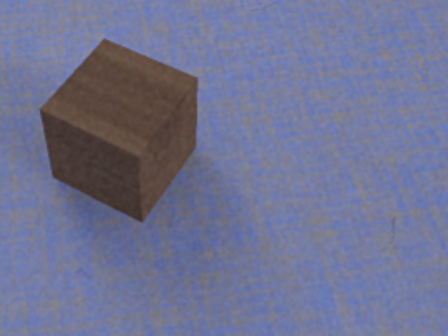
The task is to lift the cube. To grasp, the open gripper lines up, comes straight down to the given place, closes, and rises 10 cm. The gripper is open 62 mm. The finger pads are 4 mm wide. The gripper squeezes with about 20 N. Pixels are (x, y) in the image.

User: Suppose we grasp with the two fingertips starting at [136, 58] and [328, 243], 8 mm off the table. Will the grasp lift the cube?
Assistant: No
